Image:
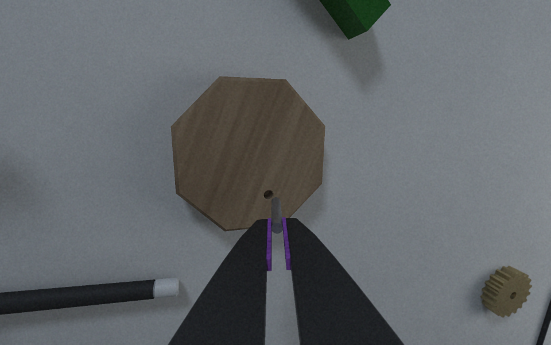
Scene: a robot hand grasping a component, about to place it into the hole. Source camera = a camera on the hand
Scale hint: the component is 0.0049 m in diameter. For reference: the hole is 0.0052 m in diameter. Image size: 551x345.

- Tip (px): [275, 201]
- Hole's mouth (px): [268, 195]
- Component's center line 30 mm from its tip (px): [277, 226]
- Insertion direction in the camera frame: [-0.27, -0.23, 0.94]
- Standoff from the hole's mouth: 10 mm
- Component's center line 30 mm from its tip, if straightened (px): [294, 224]
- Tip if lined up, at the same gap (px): [273, 200]

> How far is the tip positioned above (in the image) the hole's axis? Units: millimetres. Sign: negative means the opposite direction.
-1

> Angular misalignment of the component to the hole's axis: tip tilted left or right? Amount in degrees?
Right, 15°

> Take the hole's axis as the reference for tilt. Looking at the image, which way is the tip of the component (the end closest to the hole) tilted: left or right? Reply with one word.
right

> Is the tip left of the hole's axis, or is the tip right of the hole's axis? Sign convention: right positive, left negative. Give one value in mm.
+2
